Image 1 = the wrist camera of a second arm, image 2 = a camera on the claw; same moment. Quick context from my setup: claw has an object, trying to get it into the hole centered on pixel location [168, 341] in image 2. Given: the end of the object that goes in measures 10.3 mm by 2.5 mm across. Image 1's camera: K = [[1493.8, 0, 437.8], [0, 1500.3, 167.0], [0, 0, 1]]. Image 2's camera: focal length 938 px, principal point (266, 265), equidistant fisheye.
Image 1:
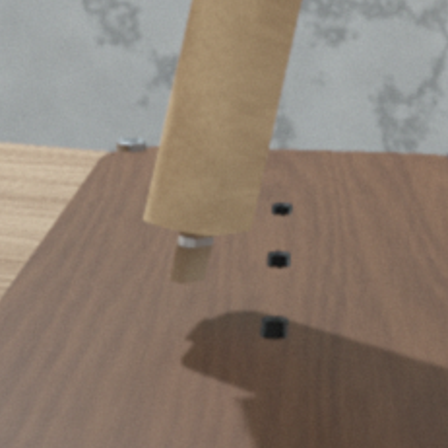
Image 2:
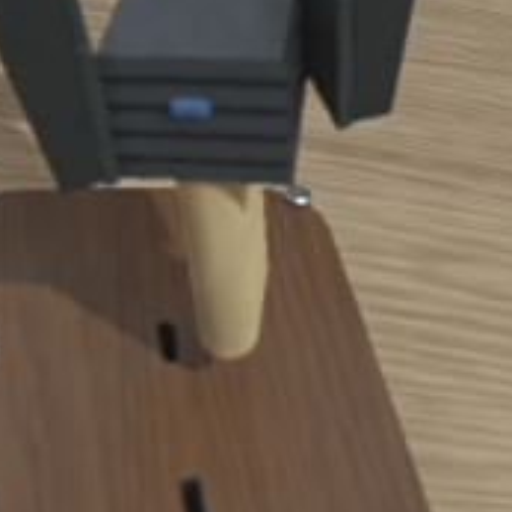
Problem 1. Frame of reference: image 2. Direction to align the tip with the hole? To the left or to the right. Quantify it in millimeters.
left, 13.0 mm

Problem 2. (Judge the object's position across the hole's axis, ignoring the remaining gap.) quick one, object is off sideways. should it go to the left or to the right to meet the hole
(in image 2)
to the left

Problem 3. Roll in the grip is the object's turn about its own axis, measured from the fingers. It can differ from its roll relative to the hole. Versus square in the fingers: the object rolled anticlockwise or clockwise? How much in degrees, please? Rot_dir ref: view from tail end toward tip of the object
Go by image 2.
clockwise, 23°

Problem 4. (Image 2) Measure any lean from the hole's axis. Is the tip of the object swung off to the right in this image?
Yes.

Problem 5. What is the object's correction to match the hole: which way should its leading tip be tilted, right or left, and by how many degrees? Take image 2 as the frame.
Left, 9 degrees

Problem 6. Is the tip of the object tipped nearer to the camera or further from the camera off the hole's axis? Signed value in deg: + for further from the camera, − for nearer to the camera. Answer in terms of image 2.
10

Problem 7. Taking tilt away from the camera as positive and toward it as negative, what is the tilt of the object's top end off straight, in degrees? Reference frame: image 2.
-10°

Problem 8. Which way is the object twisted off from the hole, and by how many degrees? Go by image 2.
Clockwise, 16°
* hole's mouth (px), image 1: (274, 327)
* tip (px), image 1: (187, 279)
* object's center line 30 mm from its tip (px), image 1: (232, 76)
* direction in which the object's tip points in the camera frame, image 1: [-0.22, 0.97, 0.03]
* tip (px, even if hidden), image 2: (237, 326)
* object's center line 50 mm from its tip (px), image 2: (216, 128)
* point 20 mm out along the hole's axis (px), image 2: (174, 262)
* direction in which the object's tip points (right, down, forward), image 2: [0.04, 0.65, 0.76]
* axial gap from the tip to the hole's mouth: 6.0 mm
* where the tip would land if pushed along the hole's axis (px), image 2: (234, 348)
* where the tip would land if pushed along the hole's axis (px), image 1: (186, 320)

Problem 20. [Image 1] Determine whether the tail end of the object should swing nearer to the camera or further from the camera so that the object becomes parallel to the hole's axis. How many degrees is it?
nearer, 8°

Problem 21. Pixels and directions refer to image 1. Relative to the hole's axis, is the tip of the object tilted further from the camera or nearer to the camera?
nearer
